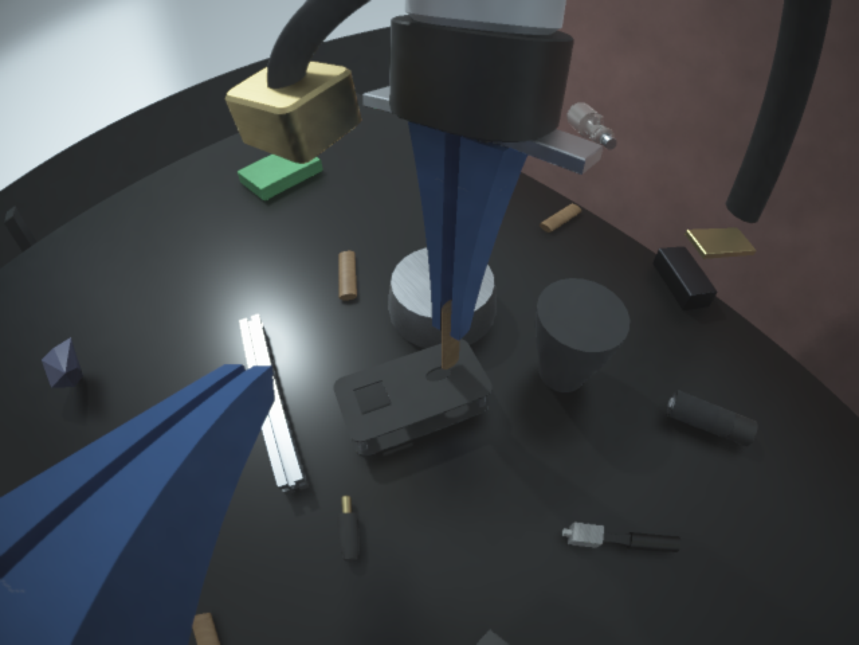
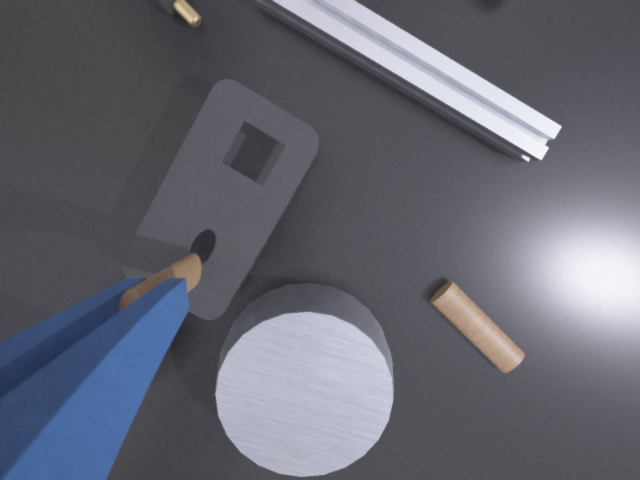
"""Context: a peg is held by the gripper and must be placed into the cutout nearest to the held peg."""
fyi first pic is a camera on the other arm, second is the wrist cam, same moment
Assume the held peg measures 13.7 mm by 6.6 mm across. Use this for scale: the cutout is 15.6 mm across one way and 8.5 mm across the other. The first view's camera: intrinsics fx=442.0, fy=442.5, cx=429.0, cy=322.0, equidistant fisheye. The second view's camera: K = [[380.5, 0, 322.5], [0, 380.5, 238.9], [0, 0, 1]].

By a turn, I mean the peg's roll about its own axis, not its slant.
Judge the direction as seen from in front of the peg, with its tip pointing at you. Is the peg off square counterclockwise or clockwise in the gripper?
Counterclockwise

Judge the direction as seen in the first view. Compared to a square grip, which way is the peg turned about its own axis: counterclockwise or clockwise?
Clockwise

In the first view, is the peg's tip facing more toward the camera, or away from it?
Away

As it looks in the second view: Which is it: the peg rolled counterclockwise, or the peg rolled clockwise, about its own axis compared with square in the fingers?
Clockwise
